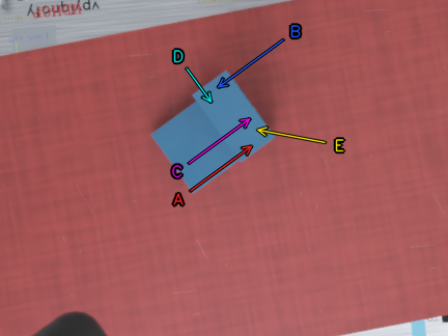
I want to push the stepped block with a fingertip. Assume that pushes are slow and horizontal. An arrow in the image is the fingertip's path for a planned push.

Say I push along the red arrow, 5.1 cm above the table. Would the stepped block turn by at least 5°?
Yes

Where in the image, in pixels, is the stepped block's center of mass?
(226, 123)

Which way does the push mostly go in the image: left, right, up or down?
right

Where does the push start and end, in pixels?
From (190, 190) to (251, 146)
